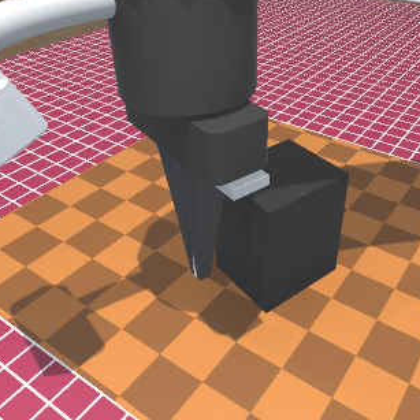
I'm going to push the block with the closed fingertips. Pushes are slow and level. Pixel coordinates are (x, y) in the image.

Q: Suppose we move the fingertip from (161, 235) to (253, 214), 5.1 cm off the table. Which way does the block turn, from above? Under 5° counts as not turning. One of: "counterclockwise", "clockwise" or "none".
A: none

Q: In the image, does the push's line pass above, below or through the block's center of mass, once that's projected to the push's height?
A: Through it

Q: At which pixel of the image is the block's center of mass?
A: (278, 222)

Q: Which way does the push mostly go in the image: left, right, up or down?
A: right
